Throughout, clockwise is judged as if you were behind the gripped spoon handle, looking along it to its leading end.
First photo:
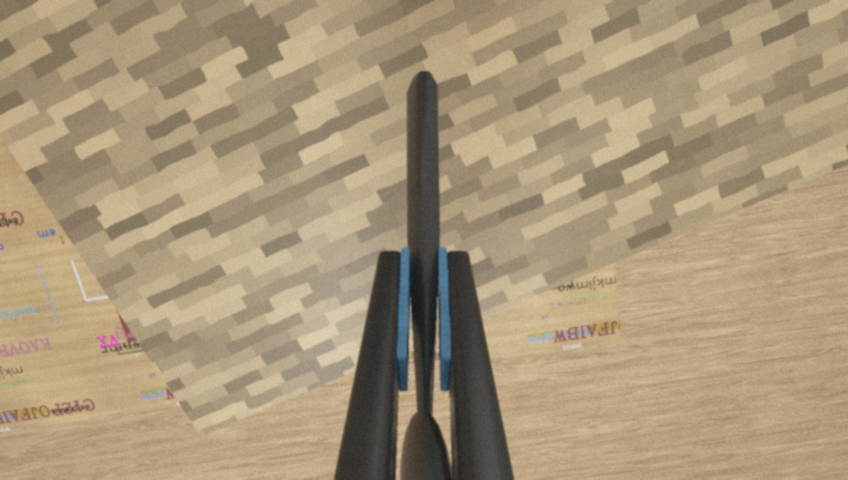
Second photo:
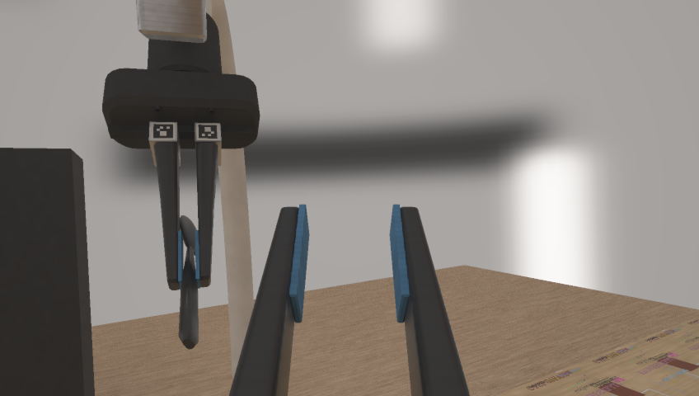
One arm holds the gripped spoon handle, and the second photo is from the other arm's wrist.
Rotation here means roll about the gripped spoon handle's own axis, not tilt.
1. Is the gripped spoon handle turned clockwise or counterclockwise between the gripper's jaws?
Clockwise
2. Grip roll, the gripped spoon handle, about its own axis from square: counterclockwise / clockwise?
Clockwise
